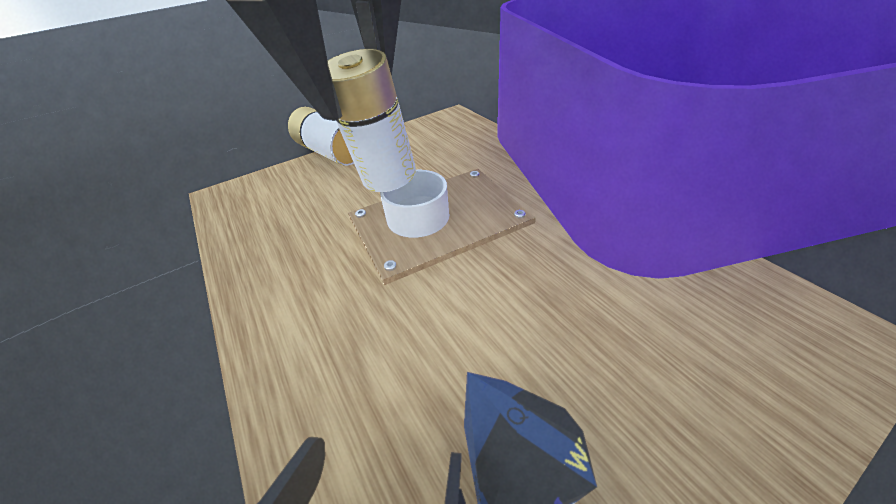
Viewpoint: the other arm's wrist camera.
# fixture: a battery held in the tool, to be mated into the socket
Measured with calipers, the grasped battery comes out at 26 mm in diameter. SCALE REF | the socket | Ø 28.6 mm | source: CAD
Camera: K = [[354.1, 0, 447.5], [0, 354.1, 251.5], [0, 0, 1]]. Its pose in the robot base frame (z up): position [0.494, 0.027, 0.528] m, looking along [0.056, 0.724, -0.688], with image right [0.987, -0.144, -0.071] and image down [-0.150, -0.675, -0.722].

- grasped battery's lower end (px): [389, 174]
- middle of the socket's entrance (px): [413, 187]
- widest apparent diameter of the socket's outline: 61 px
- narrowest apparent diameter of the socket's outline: 33 px
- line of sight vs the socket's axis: 57 degrees
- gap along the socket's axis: 5.3 mm
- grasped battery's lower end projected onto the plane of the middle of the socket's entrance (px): [391, 183]
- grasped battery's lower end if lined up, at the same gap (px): [411, 177]

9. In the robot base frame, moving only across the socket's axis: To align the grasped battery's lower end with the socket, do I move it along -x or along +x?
+x

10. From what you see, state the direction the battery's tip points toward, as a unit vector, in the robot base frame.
[0.10, 0.10, -0.99]

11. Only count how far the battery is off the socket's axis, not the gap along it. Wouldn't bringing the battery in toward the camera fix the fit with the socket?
Yes

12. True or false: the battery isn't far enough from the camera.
False

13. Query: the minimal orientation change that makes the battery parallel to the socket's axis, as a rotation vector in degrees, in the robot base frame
[-6, 6, 0]

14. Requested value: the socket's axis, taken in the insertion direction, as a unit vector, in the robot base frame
[0.00, 0.00, -1.00]

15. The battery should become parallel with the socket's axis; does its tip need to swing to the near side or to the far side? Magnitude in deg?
near side, 5 degrees

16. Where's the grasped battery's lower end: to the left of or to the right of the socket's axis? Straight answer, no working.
left

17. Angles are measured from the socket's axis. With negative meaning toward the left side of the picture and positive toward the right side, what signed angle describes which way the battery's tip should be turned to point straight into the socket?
-6°

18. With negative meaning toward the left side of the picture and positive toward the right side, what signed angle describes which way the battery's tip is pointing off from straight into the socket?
+6°
